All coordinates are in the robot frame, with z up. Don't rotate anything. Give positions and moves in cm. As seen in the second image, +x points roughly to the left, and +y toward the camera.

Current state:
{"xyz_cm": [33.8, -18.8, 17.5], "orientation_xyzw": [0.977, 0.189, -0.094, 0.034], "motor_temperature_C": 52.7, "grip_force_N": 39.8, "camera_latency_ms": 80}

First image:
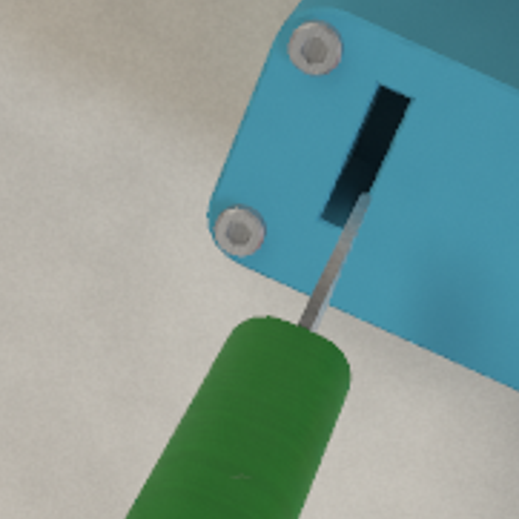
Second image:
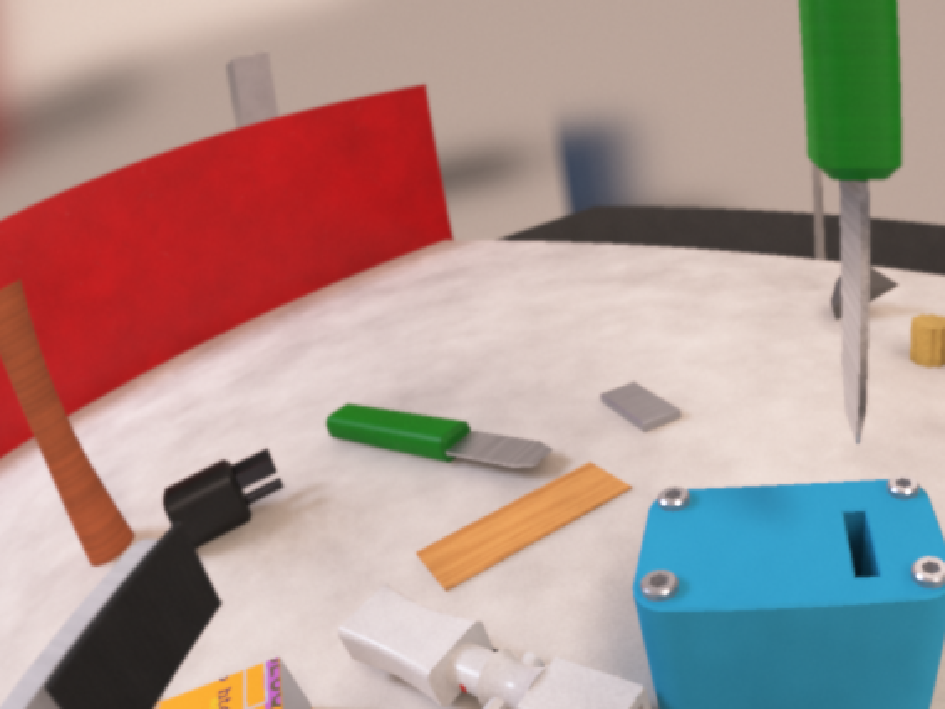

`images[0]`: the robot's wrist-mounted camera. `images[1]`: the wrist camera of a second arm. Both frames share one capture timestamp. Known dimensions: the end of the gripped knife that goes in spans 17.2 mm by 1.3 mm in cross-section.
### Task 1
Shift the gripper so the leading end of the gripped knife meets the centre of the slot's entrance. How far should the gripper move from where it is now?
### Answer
[-0.2, -0.1, -2.6]
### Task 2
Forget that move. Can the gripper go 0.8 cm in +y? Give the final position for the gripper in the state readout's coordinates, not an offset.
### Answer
[33.8, -18.0, 17.5]
